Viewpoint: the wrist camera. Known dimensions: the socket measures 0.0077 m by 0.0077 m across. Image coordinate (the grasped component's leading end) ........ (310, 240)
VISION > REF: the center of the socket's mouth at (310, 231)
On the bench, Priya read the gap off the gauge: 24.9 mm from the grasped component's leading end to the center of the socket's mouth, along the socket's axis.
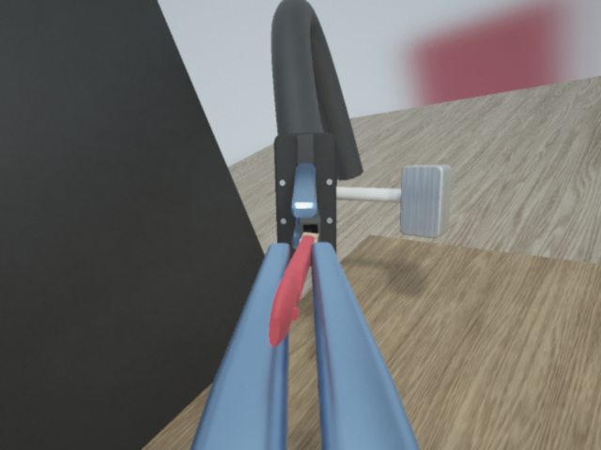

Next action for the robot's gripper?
Swing the grasped component's rear end 6 degrees right, pivoting on its tip. Roll it 6 degrees counterclockwise, as seen from its rear end. Shift the grasped component 1.5 mm down in the image. Then push it straight in.
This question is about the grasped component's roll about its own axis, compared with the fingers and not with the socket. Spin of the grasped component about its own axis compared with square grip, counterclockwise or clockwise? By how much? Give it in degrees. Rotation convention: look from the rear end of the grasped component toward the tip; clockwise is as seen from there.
Clockwise, 6 degrees
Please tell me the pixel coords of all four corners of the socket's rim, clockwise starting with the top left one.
(302, 224), (317, 224), (317, 238), (303, 239)
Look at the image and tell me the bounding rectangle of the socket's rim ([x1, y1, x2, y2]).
[302, 224, 317, 239]
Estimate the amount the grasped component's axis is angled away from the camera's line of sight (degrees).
15 degrees
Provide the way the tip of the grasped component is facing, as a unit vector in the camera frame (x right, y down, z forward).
[0.13, -0.20, 0.97]
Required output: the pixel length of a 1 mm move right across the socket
1.9
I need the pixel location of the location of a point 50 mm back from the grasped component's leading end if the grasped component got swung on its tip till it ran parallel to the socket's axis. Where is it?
(311, 277)
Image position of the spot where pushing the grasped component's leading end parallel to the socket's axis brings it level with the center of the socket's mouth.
(310, 229)
